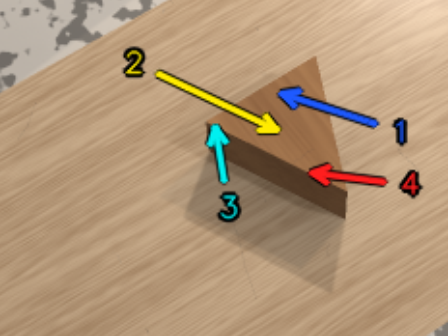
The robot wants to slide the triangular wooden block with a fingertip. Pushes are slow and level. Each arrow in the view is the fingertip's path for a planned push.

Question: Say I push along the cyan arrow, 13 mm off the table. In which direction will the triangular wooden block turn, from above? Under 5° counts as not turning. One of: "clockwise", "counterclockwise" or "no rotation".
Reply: clockwise

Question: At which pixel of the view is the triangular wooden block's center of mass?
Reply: [289, 136]

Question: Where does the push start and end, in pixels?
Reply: From [224, 180] to [215, 127]
